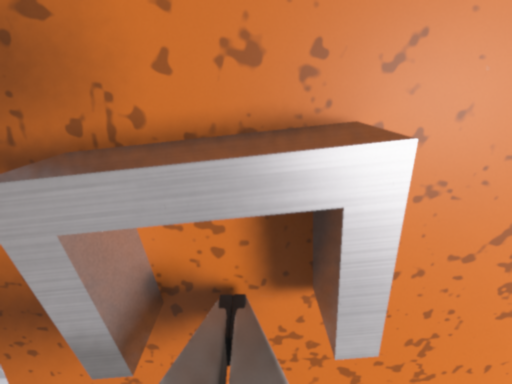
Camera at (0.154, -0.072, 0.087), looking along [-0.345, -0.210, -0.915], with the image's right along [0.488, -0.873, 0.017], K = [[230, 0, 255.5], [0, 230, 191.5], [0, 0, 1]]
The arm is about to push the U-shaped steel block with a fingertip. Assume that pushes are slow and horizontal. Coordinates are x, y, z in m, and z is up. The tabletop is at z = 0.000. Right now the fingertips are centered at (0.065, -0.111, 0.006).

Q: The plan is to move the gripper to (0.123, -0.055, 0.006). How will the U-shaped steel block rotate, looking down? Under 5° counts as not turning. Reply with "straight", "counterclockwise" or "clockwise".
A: clockwise
